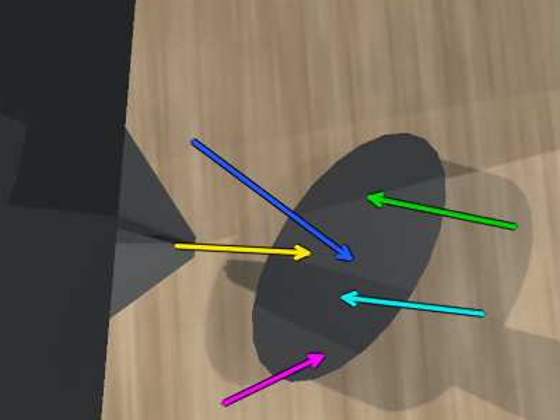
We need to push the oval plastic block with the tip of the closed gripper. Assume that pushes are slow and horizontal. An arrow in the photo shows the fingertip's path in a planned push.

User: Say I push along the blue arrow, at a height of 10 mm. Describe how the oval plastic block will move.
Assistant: It slides along with almost no turn.
